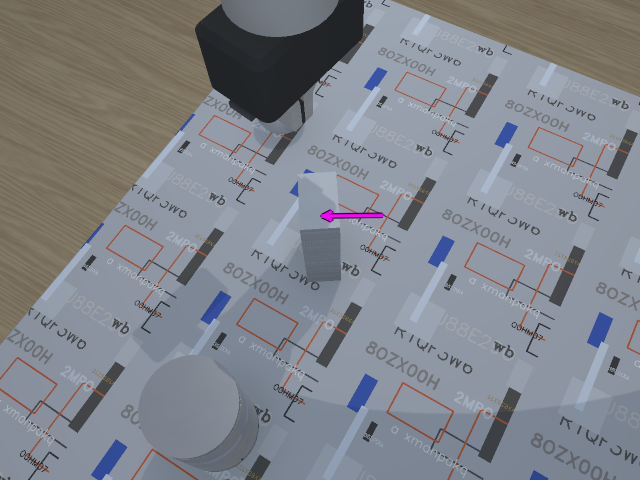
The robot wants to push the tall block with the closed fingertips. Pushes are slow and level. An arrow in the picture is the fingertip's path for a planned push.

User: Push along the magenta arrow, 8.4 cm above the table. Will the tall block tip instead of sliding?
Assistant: Yes

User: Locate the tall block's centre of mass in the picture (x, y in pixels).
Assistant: (320, 230)
